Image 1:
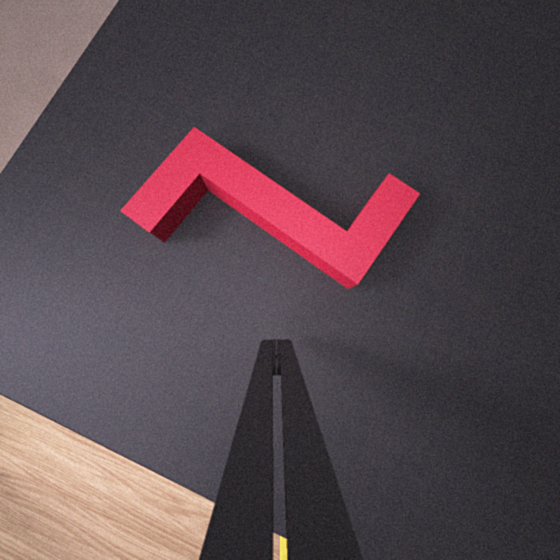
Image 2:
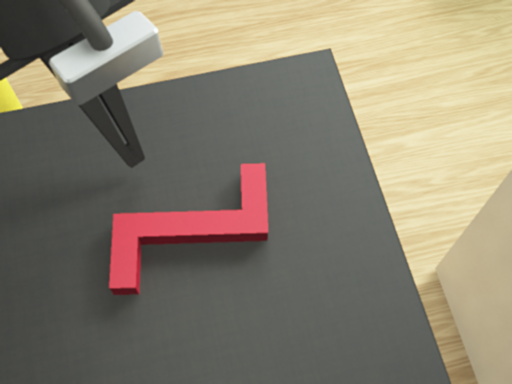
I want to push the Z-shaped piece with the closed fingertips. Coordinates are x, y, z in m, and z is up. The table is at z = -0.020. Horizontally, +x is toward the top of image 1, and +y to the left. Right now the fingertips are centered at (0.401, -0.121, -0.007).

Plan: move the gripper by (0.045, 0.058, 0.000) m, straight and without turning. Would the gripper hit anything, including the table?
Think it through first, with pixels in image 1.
Path of the gripper's tip: (276, 342) to (166, 255)
Height above the table: 0.013 m to 0.013 m
Nothing is in the way.
Answer: No.
